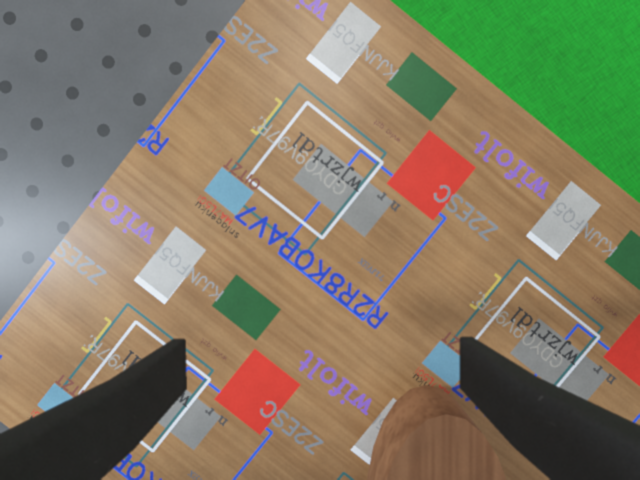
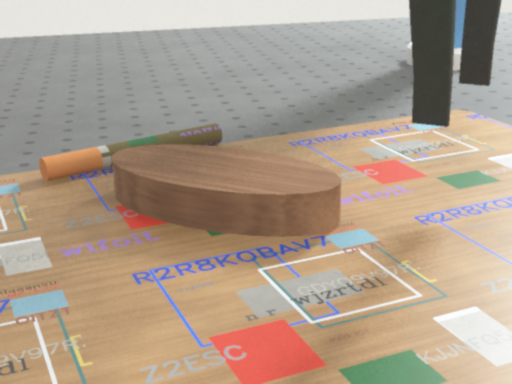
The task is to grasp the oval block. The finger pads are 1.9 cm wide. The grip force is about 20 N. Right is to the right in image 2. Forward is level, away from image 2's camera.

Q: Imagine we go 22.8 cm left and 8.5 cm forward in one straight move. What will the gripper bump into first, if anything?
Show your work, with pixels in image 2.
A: Path of the gripper's tip: [454, 101] to [97, 78]
Height above the table: 6.3 cm to 6.3 cm
Nothing is in the way.
Answer: Nothing
